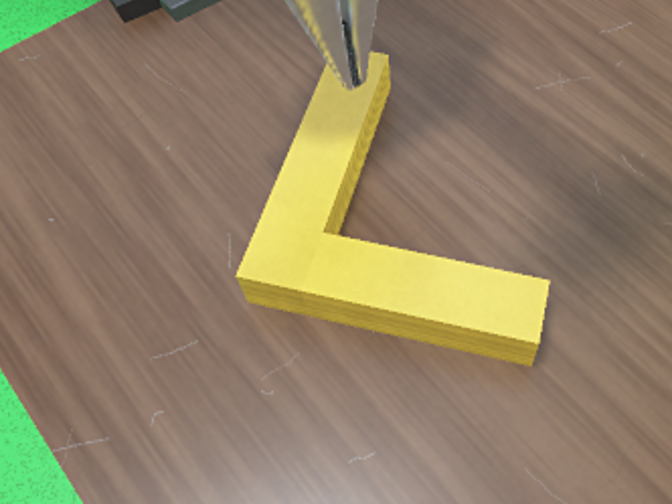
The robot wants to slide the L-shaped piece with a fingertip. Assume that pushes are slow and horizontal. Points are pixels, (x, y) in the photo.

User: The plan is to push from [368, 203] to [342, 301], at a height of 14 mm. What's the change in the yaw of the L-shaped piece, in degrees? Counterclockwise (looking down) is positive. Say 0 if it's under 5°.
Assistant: 0
